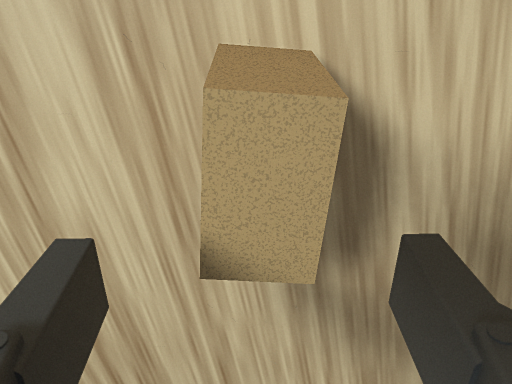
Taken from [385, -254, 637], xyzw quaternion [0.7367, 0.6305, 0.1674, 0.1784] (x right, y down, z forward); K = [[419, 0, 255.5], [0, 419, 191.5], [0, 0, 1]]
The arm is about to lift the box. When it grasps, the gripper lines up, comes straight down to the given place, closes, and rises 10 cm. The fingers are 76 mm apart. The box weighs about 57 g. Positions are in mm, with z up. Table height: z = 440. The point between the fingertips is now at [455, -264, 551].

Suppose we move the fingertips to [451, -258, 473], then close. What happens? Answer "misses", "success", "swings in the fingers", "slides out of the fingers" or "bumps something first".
success

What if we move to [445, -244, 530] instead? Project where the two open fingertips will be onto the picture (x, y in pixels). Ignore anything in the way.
[182, 192] and [445, 188]

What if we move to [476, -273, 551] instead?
[97, 337] and [364, 332]

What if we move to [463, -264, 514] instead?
[141, 224] and [361, 222]

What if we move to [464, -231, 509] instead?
[238, 206] and [451, 203]

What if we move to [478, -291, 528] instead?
[67, 294] and [293, 290]

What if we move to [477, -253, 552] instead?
[167, 334] and [436, 329]

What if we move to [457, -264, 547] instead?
[109, 272] and [389, 267]

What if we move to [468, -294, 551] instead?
[12, 326] and [287, 321]
